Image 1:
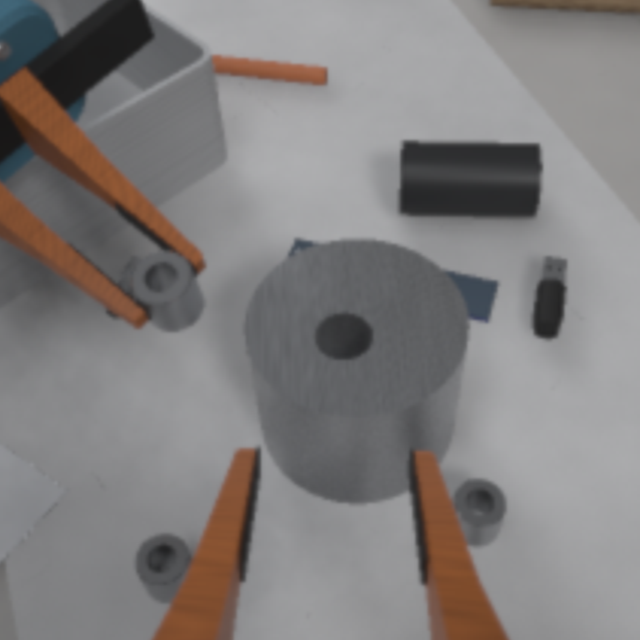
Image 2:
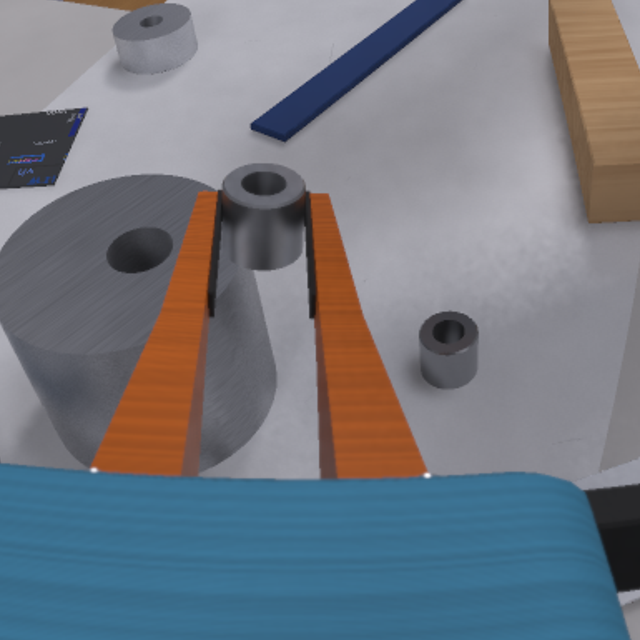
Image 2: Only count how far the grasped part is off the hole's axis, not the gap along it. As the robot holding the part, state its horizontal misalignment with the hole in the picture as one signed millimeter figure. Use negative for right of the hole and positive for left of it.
-25.3 mm
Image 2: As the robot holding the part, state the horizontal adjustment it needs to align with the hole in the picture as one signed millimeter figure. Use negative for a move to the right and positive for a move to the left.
+25.3 mm
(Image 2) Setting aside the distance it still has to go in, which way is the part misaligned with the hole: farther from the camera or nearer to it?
Nearer
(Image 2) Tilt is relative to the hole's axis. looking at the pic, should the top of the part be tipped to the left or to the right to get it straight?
left
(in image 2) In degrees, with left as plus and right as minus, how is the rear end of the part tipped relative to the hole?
-11°
